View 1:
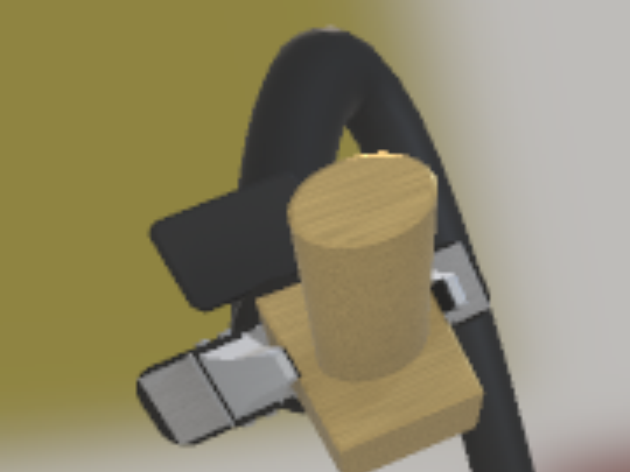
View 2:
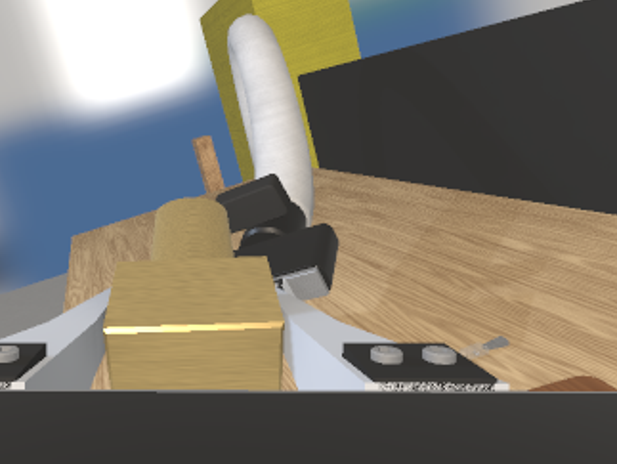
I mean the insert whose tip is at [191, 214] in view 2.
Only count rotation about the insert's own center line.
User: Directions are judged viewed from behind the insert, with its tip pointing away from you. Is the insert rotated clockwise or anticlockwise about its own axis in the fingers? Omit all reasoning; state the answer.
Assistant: Anticlockwise
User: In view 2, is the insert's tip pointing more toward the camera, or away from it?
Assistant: Away
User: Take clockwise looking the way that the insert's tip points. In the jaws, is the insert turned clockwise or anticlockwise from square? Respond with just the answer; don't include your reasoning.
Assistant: Anticlockwise
